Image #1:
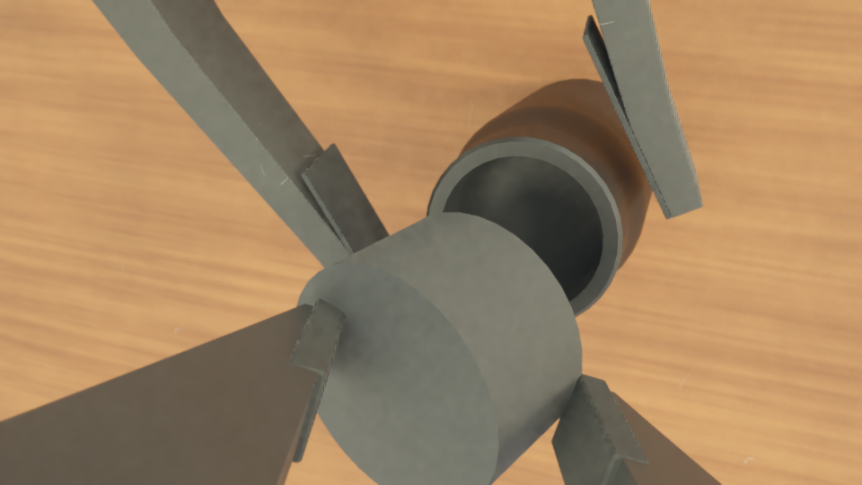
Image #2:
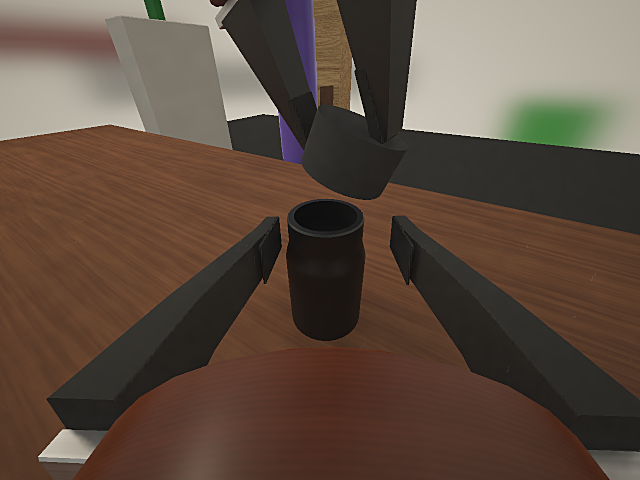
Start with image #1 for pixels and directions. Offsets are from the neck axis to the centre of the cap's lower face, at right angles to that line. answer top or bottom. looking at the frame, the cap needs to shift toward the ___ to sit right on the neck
top
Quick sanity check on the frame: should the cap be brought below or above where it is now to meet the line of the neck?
Above
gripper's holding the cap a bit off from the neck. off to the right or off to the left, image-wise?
to the left
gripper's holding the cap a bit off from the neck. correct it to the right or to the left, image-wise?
to the right
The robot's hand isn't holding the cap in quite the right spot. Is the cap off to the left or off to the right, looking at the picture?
It's off to the left.
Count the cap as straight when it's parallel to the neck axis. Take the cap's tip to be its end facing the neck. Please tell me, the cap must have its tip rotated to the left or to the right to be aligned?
To the left.
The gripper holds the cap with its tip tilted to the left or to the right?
The tip is tilted to the right.
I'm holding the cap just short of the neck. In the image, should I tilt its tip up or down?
Down
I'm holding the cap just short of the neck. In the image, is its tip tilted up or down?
Up
